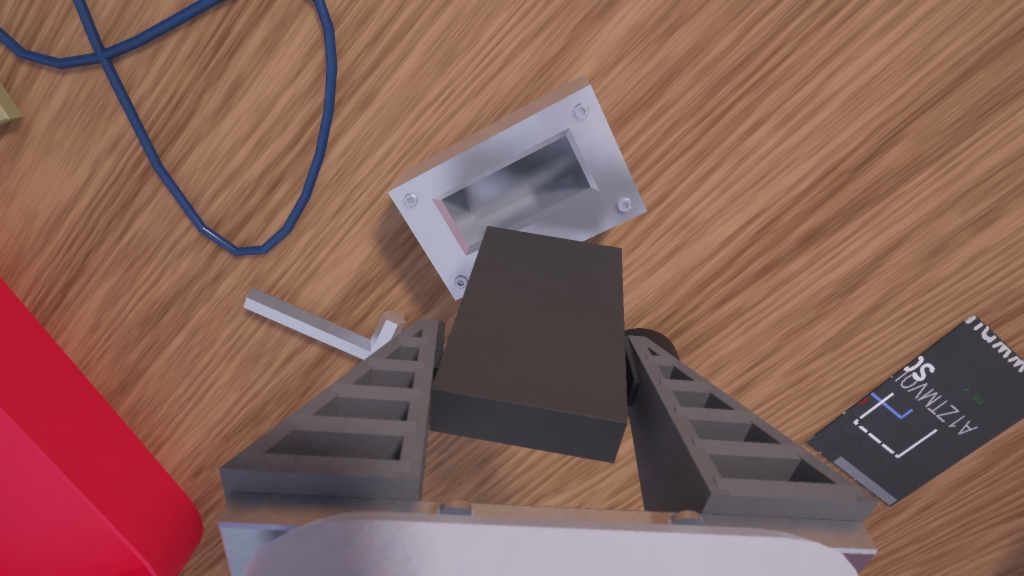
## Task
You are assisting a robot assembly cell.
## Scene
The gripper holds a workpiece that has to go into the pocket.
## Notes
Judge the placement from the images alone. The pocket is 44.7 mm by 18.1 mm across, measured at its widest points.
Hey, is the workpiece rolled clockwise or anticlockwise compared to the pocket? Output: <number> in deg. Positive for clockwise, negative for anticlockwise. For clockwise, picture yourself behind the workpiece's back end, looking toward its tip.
35

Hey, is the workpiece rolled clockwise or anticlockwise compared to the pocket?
clockwise

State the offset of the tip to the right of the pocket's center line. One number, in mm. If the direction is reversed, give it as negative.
12.0

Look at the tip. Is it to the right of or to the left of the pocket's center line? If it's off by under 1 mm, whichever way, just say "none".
right

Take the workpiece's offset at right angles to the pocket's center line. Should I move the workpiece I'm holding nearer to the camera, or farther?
I should move it nearer.

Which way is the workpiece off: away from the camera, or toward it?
away

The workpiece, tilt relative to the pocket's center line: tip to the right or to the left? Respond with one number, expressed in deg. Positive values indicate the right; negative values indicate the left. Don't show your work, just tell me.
4

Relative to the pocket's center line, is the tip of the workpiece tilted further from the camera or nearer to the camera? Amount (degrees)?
10° nearer

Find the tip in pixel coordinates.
[550, 255]

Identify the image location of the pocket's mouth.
[515, 195]

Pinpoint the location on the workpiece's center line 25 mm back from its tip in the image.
[543, 304]

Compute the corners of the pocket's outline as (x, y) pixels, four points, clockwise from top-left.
[440, 201], [566, 136], [591, 188], [468, 248]

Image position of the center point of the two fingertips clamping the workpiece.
[532, 341]

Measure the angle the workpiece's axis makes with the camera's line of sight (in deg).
31

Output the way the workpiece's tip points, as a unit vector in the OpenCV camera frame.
[0.12, -0.57, 0.81]

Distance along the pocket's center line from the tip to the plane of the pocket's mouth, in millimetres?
21.4 mm

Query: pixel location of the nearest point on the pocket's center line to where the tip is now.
[511, 216]

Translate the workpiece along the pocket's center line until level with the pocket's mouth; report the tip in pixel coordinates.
[550, 230]
